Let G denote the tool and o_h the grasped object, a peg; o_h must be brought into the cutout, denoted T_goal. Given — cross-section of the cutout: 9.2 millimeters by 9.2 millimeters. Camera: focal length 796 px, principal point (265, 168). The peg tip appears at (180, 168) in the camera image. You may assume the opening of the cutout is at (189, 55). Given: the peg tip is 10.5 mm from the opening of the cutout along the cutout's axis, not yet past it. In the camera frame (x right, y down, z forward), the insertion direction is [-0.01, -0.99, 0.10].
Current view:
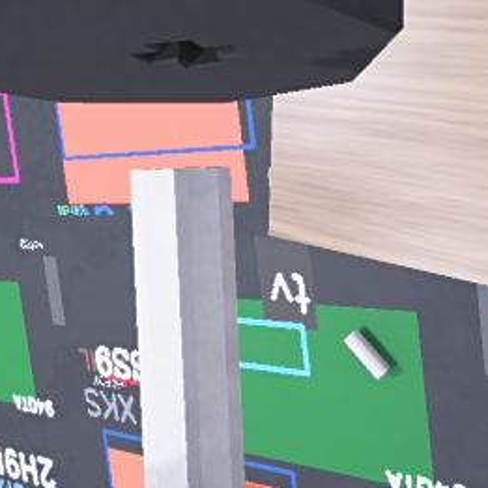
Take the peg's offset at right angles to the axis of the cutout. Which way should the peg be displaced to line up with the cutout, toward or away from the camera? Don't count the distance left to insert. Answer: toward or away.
away

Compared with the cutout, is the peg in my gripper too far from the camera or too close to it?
It's too close to the camera.

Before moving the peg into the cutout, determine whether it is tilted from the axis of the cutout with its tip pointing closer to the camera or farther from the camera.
Closer

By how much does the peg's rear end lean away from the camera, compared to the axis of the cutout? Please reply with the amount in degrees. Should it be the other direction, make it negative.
+6

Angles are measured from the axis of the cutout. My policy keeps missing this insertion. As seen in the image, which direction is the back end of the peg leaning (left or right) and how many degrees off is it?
Right, 3 degrees

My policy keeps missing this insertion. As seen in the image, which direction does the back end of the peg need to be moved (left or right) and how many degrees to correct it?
Left, 3 degrees

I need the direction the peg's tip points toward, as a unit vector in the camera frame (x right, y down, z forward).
[-0.04, -1.00, -0.02]

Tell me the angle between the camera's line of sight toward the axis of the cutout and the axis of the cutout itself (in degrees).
76°

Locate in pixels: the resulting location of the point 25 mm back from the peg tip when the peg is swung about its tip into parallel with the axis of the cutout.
(180, 465)

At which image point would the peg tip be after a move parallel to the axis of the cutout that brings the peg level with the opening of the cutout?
(180, 49)
